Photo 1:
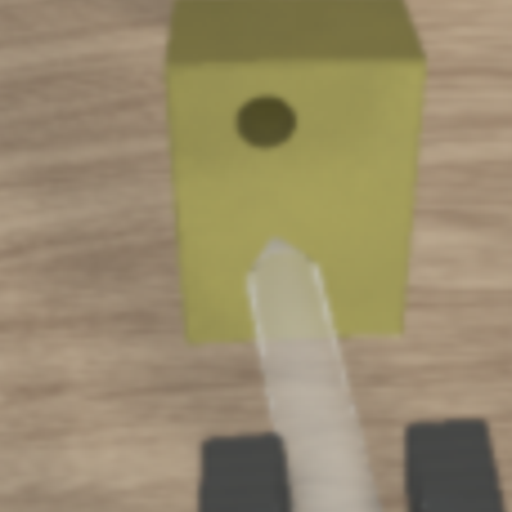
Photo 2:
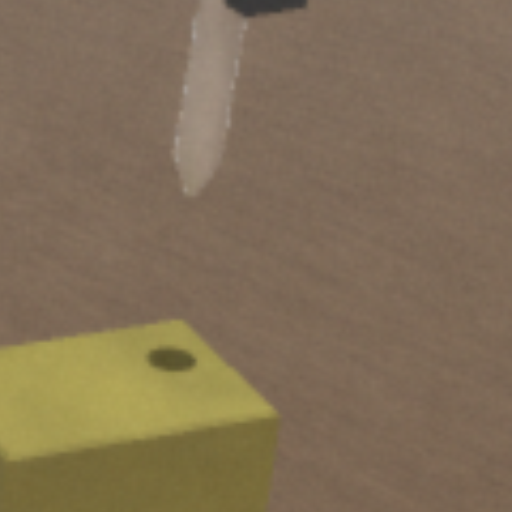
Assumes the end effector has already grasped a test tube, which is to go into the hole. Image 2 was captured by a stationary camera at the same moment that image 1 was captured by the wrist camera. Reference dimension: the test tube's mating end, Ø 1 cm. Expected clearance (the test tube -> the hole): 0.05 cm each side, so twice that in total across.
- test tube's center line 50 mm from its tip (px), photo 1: (331, 492)

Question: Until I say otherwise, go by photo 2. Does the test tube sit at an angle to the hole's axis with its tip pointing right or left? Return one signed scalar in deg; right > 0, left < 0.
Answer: -2.5

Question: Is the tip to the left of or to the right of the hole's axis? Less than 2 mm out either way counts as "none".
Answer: none
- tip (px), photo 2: (190, 194)

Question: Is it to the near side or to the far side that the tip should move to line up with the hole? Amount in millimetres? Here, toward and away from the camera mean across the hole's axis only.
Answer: 0 mm
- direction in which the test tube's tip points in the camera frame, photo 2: [-0.04, 0.76, 0.64]
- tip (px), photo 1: (276, 245)
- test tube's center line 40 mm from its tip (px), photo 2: (220, 17)
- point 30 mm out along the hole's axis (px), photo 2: (186, 233)
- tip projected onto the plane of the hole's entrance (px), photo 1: (268, 123)

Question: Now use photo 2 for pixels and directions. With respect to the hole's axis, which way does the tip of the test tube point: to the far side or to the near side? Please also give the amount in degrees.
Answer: far side, 3.8°

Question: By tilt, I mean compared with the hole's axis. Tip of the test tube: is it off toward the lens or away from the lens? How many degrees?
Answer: Away from the lens, 3.8°
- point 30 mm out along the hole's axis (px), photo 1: (271, 211)
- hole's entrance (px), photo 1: (266, 122)
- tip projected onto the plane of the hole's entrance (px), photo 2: (171, 360)
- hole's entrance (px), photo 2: (171, 359)

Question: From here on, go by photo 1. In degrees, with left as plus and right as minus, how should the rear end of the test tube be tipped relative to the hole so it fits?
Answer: +4.6°

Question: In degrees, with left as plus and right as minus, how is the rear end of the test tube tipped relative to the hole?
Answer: -4.6°
